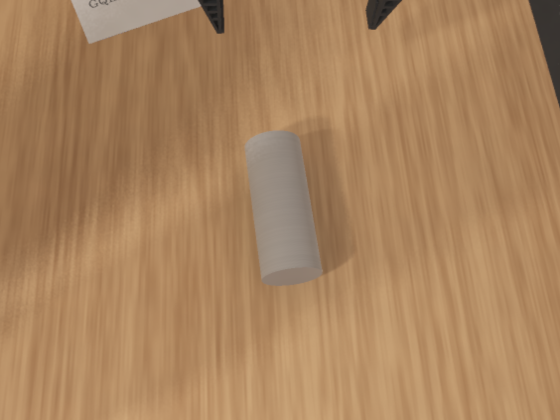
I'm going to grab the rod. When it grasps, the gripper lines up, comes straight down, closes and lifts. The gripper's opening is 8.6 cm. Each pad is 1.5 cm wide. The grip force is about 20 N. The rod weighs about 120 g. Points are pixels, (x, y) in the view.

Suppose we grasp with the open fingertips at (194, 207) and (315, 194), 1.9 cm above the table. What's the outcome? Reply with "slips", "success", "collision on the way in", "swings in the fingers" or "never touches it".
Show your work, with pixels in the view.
Way in: clear.
The fingers overlap it by 2.2 cm from their tips.
Width at the pads: 4.0 cm
Once gripped, the pads press on it head-on.
Weight: about 120 g
Center of mass: (281, 207), 0.7 cm horizontally from the middle of where it's gripped
The pads can hold that.
Answer: success
